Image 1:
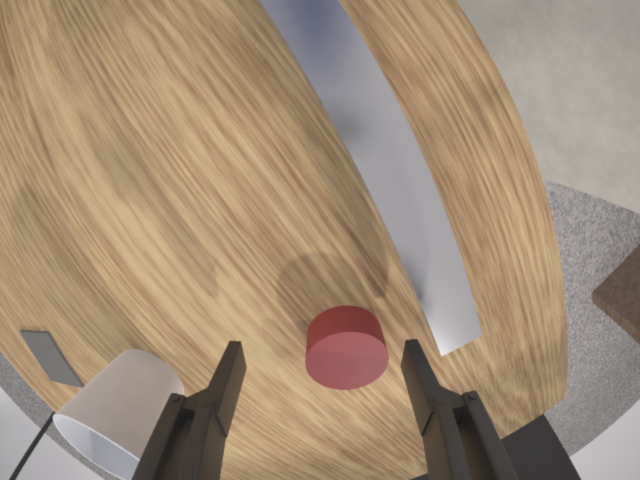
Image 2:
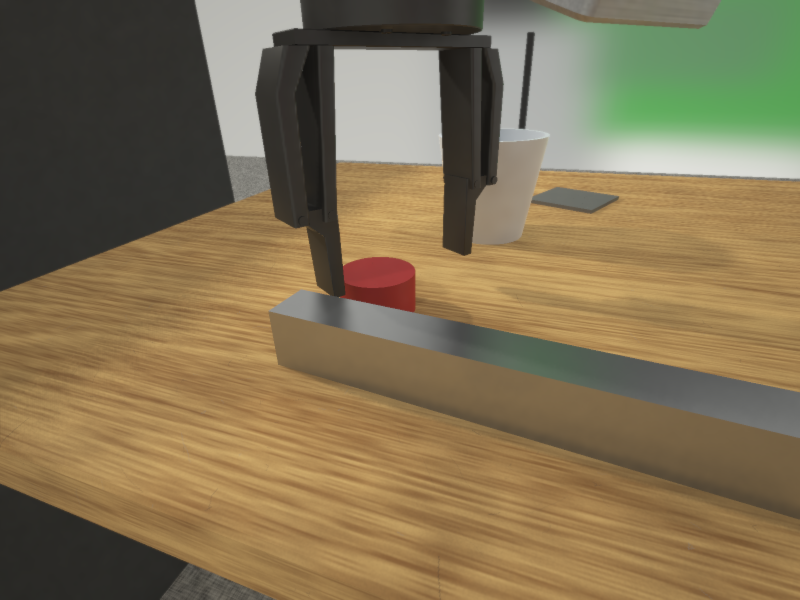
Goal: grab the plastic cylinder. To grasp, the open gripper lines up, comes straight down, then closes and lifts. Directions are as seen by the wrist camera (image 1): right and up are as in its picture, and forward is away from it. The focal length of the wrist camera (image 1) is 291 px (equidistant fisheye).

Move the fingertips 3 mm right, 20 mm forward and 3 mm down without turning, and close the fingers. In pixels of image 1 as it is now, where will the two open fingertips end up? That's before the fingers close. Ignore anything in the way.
[256, 347] and [398, 345]

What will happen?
It's held firmly, and lifts cleanly.

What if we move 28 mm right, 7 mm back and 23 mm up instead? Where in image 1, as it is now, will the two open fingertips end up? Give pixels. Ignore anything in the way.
[291, 320] and [457, 313]

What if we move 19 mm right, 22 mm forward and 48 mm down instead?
[286, 408] and [415, 402]
